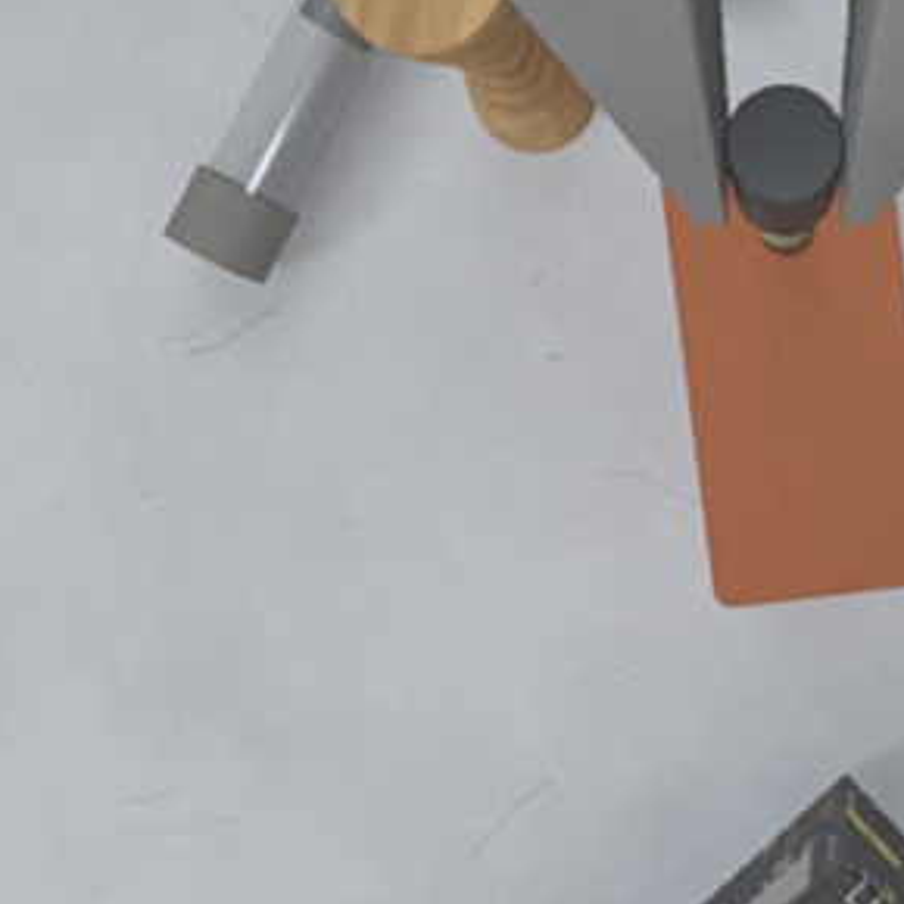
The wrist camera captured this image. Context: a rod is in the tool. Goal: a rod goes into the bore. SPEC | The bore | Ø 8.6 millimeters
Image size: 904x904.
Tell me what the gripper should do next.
Swing the rod's top 3 degrees to the left, pivoting on its lower end. Move the rod 0.1 cm toward the bottom of the picture. Then guide it straight in.

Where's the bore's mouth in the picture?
(787, 228)

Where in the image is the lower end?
(784, 218)

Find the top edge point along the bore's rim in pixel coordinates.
(787, 200)

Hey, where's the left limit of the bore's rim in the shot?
(759, 229)

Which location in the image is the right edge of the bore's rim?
(815, 228)

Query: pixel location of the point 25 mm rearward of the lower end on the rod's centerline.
(784, 189)

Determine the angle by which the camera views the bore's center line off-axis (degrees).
8 degrees

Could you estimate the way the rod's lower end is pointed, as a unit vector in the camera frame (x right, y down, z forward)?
[0.00, -0.04, 1.00]

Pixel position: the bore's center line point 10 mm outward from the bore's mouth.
(784, 219)

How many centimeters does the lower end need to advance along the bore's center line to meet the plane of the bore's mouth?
Hard to tell when looking along the axis: probably 0 to 2.2 cm. A side view would settle it.

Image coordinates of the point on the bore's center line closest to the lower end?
(785, 222)

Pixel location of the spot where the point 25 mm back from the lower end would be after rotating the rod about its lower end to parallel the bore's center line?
(775, 189)

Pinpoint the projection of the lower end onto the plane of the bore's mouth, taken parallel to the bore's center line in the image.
(786, 224)
